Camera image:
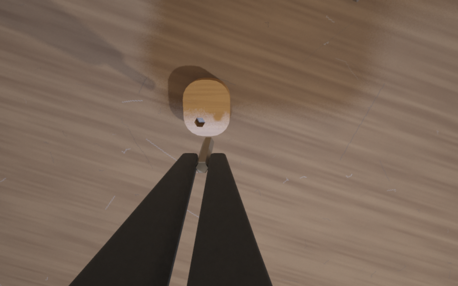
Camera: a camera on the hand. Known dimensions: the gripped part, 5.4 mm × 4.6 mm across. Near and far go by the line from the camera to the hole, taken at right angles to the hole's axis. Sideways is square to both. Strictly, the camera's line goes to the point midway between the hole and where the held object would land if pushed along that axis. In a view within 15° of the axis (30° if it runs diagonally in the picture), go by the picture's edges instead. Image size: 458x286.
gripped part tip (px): (208, 141)
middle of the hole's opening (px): (199, 122)
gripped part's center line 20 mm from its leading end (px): (204, 156)
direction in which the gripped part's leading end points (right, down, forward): [0.02, -0.32, 0.95]
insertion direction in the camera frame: [0.02, -0.31, 0.95]
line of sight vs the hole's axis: 16 deg
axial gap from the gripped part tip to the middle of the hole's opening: 27.2 mm
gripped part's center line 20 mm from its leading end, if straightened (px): (204, 156)
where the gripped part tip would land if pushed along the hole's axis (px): (212, 127)
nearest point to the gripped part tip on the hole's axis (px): (193, 136)
